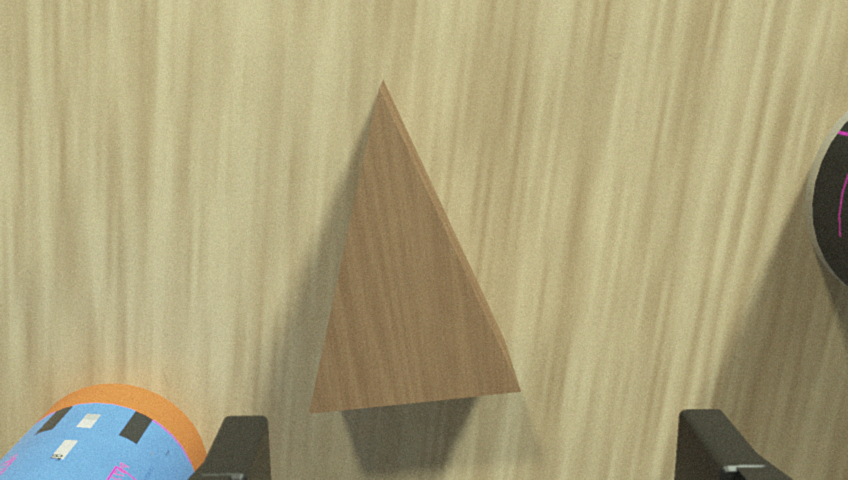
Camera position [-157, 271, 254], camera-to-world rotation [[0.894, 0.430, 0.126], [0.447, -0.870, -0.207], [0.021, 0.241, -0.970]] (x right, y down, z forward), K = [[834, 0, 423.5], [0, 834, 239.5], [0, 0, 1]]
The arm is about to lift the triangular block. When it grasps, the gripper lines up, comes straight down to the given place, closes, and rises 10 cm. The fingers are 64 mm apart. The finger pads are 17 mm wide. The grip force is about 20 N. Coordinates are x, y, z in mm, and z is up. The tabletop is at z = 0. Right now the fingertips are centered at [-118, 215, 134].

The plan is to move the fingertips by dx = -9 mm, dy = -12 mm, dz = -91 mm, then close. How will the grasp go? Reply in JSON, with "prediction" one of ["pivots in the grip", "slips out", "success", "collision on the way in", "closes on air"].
{"prediction": "closes on air"}
